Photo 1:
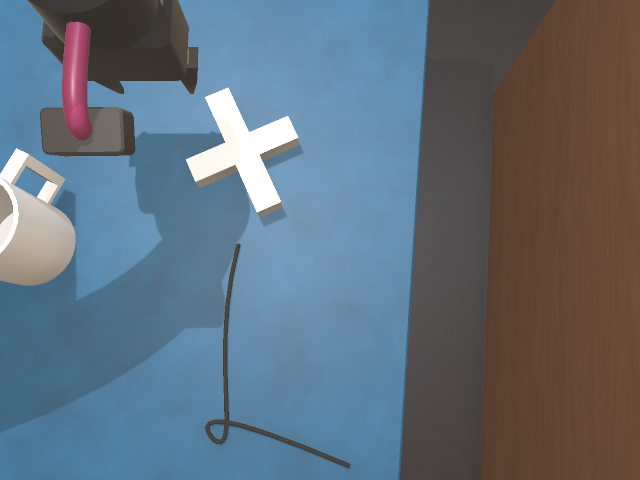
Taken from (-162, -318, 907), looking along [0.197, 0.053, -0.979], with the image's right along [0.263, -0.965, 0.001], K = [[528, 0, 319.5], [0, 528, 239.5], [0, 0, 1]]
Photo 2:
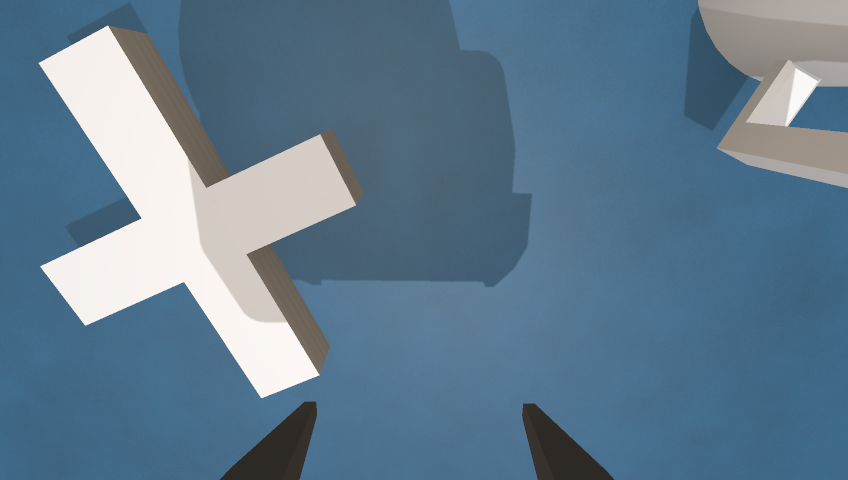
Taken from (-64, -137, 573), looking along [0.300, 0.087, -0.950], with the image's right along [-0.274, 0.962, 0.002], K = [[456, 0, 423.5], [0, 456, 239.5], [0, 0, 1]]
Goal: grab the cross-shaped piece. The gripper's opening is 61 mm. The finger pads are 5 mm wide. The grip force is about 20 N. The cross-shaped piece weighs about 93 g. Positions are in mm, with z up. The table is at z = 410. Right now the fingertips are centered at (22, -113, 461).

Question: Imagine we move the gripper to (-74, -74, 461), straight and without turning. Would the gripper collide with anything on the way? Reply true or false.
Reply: true

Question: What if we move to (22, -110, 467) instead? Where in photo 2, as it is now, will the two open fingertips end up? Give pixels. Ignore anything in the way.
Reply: (321, 423) and (536, 425)

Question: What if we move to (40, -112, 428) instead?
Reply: (329, 388) and (491, 390)

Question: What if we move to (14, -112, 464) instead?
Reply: (322, 391) and (536, 393)
